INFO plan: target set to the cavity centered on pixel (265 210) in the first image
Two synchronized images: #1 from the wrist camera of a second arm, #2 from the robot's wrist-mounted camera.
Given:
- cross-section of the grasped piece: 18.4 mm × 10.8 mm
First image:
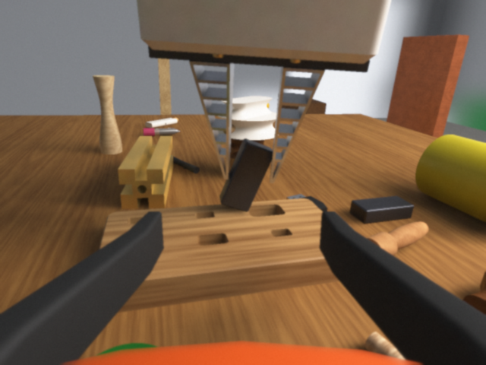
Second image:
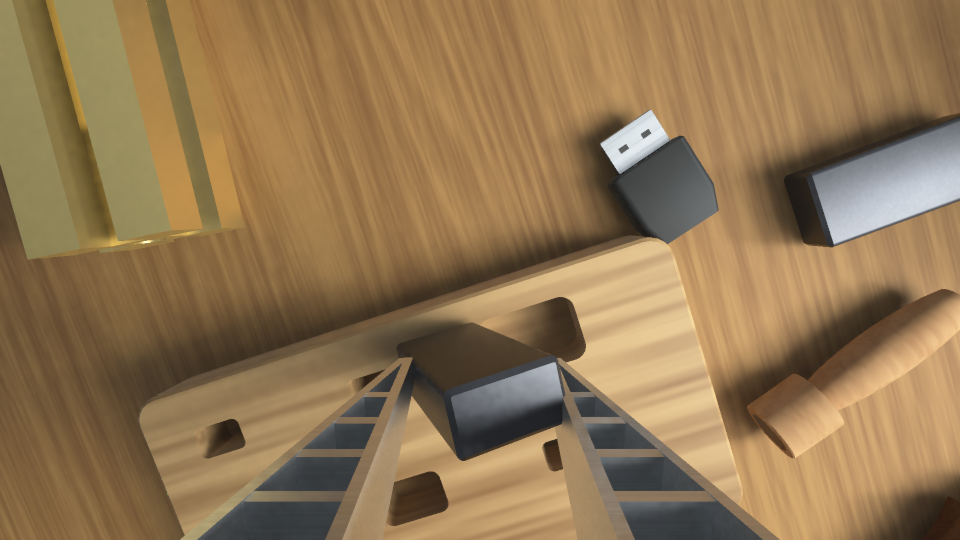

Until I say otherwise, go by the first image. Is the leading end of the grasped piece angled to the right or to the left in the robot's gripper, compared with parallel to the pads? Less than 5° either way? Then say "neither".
left
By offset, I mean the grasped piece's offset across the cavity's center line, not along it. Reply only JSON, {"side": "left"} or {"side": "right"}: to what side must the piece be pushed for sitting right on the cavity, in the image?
{"side": "right"}
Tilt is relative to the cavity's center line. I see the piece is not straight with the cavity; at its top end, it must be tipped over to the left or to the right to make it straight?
It must be tipped to the left.
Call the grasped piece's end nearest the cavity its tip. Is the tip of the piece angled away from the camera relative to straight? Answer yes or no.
no
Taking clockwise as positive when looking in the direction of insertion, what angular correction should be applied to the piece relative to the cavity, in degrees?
-6°
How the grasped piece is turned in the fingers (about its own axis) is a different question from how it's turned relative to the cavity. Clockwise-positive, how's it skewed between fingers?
-13°
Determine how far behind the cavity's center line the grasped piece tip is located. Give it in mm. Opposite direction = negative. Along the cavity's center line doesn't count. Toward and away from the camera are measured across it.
-2.3
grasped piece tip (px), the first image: [233, 204]
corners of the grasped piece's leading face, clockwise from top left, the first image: [220, 197], [244, 205], [246, 212], [221, 204]
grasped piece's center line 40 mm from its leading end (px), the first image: [259, 146]
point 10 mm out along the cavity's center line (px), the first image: [266, 195]
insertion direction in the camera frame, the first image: [-0.04, 0.93, 0.36]
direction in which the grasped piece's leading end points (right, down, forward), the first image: [-0.38, 0.87, 0.30]
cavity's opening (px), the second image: [532, 339]
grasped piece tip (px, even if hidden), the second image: [440, 355]
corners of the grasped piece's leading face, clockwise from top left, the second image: [399, 346], [471, 325], [480, 363], [409, 386]
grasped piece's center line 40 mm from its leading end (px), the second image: [509, 406]
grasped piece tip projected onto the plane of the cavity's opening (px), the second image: [442, 351]
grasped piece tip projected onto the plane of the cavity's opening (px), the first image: [233, 210]
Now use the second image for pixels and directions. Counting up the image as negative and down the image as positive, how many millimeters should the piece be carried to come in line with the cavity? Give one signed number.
-2.8 mm
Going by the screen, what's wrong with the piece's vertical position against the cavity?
It's low
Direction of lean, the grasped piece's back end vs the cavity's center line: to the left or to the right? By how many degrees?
right, 20°
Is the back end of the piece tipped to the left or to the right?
right
